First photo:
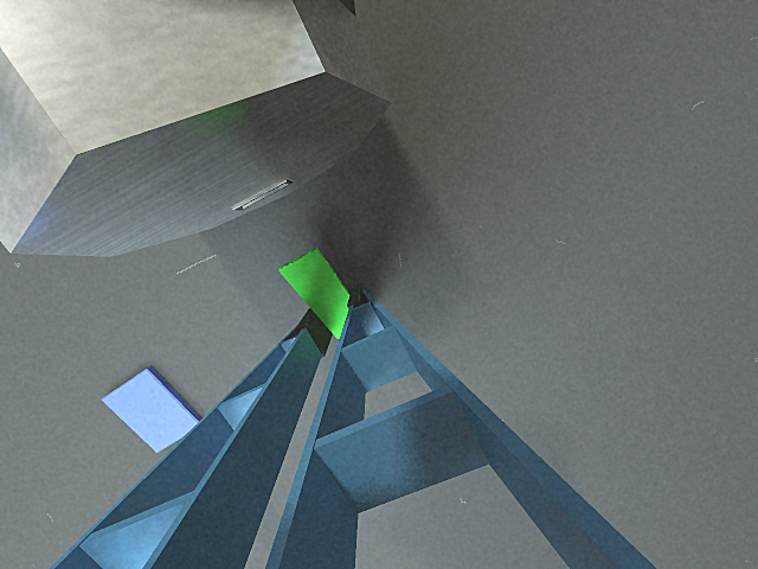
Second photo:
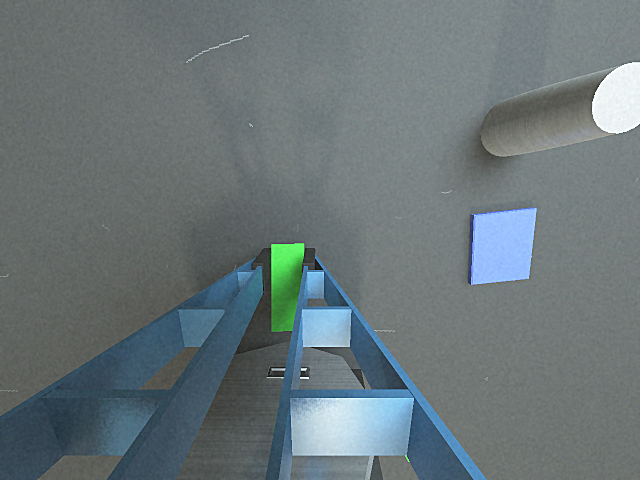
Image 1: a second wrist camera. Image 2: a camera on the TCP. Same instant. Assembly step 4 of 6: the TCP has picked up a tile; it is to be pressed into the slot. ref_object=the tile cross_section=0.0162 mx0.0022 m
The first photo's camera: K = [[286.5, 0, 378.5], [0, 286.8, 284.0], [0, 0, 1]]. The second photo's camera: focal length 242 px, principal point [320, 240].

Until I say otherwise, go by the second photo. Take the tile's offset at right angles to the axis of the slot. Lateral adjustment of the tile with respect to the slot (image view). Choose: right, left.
Left
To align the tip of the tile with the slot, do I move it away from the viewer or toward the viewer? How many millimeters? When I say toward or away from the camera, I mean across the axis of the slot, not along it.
toward, 1 mm
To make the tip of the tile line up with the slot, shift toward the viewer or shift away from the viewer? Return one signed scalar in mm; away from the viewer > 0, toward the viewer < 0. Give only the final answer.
-1
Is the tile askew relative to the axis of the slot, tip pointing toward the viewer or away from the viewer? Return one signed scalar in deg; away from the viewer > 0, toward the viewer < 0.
-22
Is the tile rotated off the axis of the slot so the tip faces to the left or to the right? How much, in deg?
left, 2°
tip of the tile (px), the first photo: [297, 258]
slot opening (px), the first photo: [263, 196]
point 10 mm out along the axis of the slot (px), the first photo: [278, 223]
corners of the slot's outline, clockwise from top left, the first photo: [239, 208], [283, 184], [286, 185], [243, 208]
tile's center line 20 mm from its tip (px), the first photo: [326, 296]
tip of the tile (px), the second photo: [288, 330]
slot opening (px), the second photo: [288, 371]
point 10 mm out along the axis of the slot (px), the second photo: [287, 355]
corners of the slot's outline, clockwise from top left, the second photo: [272, 369], [305, 369], [305, 374], [271, 374]
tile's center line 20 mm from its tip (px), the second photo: [288, 288]
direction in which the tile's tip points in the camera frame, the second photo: [0.02, 0.99, -0.11]
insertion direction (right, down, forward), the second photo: [0.00, 0.97, 0.26]
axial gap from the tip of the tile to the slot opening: 23 mm
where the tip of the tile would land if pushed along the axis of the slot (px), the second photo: [290, 370]
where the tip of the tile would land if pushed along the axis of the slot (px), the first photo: [262, 197]
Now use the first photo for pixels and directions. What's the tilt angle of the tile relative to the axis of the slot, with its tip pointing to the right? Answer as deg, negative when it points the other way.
-8
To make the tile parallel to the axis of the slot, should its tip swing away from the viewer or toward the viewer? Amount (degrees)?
away, 20°
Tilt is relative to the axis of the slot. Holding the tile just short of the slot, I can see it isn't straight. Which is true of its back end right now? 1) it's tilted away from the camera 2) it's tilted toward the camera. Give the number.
1
